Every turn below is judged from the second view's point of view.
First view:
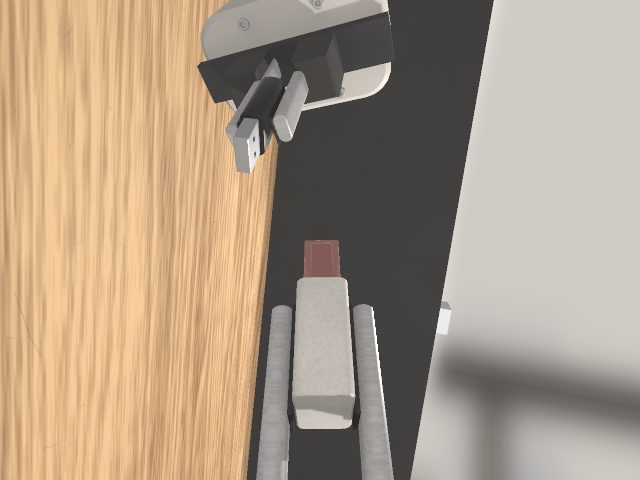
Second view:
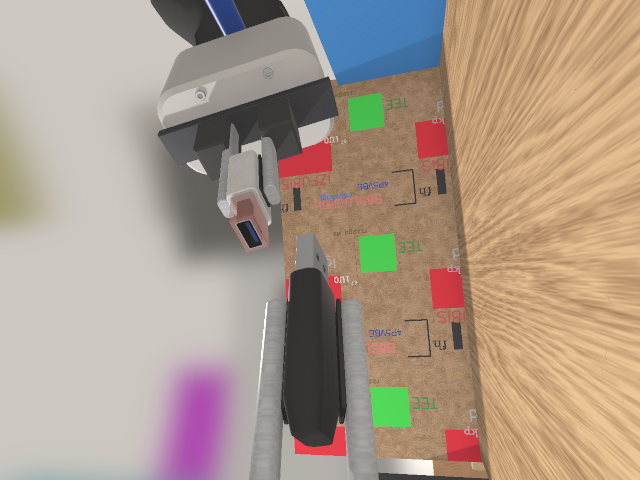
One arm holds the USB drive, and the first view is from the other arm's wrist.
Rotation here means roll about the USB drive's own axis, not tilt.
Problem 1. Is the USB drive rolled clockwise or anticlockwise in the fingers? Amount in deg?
19° anticlockwise
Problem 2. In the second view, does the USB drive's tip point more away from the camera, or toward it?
away
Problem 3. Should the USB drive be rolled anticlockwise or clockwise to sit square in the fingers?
clockwise
